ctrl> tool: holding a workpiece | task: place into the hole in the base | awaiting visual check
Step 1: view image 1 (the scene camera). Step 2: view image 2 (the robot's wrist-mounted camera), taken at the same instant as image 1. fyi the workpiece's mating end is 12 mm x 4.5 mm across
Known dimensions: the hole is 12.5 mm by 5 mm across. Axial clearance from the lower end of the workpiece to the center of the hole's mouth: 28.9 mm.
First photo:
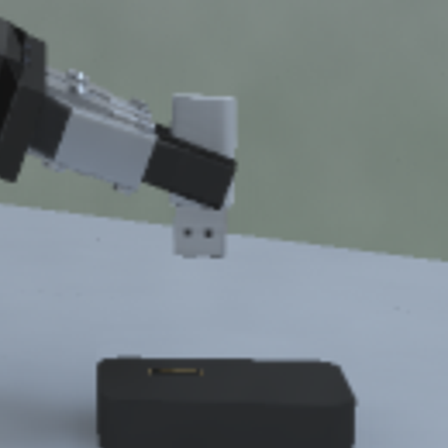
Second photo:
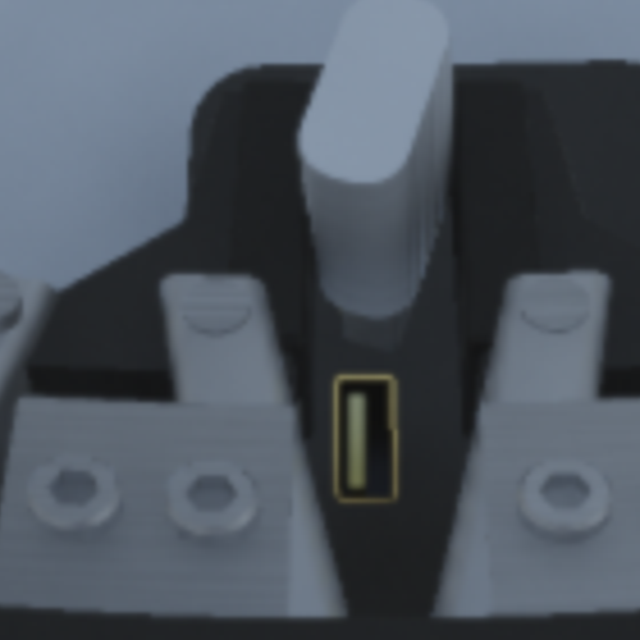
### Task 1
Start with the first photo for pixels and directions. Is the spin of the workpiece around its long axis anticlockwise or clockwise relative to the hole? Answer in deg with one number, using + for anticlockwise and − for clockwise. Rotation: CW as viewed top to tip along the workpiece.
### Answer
-18
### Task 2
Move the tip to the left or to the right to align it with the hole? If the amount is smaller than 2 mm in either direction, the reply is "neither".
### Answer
Left
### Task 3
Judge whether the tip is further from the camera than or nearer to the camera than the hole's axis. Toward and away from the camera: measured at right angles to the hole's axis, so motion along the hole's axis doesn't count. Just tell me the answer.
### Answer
Nearer
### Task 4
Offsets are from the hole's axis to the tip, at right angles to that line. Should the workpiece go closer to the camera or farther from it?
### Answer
Farther
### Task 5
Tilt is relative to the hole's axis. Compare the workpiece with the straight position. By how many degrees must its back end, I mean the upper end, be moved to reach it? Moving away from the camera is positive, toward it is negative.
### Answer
-2°
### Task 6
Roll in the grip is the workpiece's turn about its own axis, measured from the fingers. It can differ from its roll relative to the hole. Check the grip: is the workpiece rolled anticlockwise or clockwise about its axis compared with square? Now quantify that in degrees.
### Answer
18 degrees clockwise
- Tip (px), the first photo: (199,255)
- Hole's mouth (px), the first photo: (175,371)
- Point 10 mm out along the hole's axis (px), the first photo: (176,331)
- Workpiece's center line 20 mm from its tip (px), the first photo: (202,171)
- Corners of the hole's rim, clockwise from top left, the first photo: (149,369), (199,370), (201,374), (150,373)
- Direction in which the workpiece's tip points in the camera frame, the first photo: [-0.03, 0.95, 0.32]
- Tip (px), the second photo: (392,284)
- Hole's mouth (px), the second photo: (365,438)
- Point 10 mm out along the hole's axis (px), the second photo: (364,408)
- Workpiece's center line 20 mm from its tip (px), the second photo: (383,189)
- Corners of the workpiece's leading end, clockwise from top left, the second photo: (387,216), (439,230), (396,354), (344,339)
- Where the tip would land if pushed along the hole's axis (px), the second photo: (392,387)
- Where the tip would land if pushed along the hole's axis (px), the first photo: (197,374)
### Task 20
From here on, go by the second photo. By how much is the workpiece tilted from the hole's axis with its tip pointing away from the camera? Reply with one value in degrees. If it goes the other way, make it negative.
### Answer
0
